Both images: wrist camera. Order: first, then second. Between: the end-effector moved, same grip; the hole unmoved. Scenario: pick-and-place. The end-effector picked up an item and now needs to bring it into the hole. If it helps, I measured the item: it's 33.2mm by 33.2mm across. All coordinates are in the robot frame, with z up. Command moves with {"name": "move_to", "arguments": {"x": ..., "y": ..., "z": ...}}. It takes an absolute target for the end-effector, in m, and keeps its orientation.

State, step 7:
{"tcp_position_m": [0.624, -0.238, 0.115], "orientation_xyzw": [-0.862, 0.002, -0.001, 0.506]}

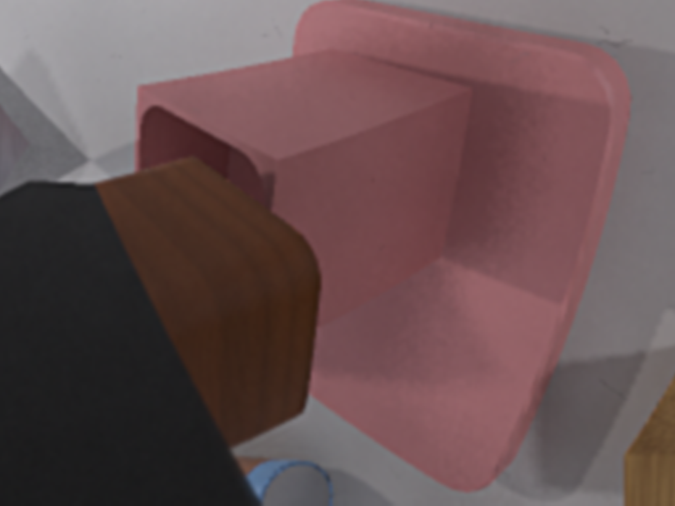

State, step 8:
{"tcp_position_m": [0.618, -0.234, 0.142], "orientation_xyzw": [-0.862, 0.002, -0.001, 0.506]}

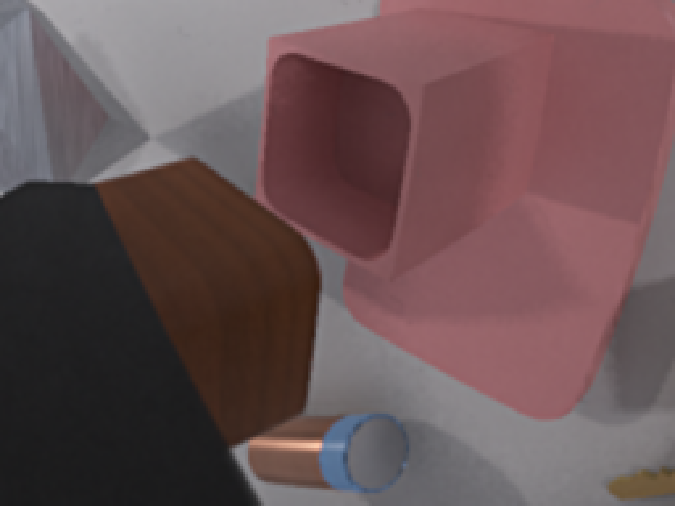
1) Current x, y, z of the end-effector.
[0.618, -0.234, 0.142]

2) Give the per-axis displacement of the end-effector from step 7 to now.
[-0.006, 0.004, 0.027]

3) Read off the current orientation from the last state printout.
[-0.862, 0.002, -0.001, 0.506]
